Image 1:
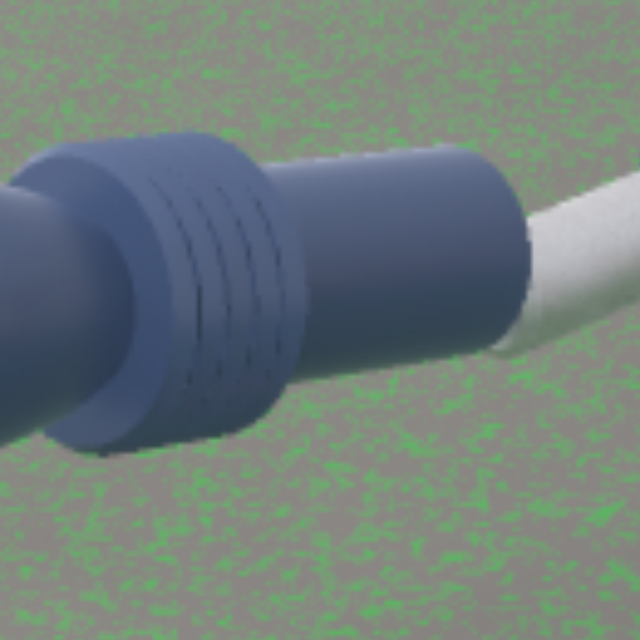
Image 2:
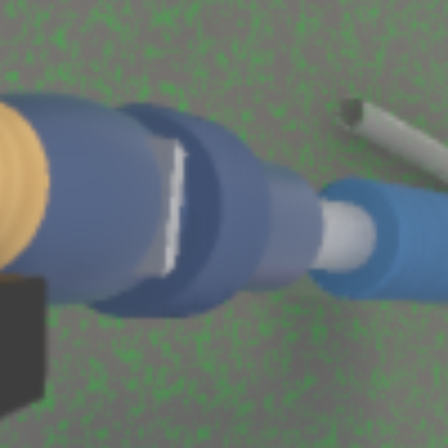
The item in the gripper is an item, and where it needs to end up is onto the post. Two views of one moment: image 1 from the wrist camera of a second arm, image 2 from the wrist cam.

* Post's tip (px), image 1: (484, 303)
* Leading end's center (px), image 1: (454, 250)
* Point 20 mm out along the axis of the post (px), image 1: (283, 389)
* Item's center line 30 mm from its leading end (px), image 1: (131, 293)
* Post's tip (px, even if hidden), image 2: (241, 225)
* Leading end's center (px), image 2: (264, 227)
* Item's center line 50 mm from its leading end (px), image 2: (49, 198)
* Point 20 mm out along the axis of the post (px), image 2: (138, 214)
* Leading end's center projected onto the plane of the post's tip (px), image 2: (274, 228)
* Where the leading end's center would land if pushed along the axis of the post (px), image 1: (477, 241)
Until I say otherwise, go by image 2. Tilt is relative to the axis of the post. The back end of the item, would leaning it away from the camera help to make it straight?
Yes
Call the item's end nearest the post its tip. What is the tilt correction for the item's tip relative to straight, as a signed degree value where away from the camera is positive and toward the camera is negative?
-11°
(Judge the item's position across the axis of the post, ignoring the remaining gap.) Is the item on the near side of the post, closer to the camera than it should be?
Yes
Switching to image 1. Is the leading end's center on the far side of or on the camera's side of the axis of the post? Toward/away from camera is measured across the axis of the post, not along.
Camera's side
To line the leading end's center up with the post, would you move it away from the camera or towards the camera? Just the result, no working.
Away
